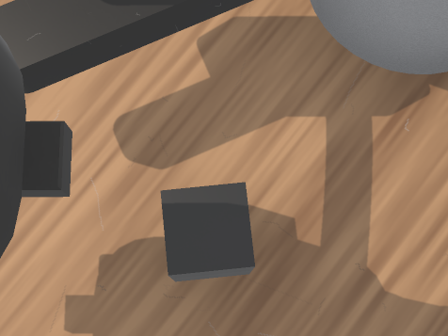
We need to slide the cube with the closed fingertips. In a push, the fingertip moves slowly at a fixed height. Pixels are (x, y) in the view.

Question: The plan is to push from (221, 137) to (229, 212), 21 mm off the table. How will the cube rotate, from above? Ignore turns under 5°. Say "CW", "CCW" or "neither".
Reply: CW
